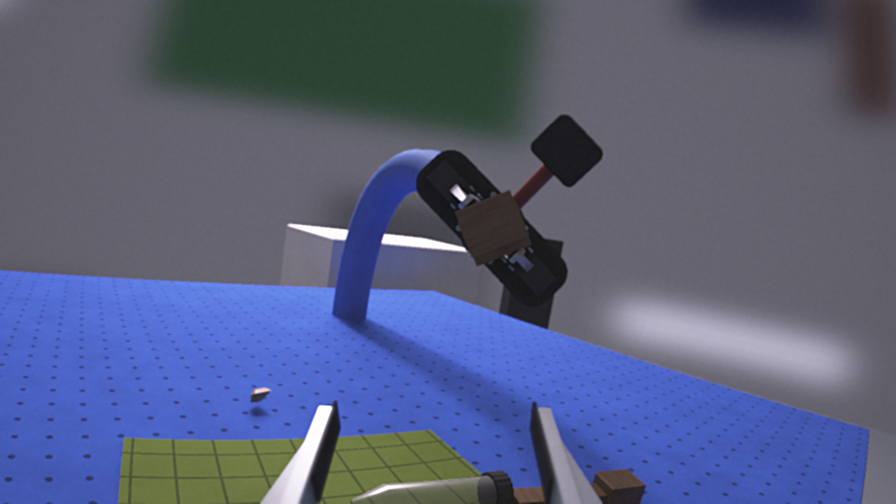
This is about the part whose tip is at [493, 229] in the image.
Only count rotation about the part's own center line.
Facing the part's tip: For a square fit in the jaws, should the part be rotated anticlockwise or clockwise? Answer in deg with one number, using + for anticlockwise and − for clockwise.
22
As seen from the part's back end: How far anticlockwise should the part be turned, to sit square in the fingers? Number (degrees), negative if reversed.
-22
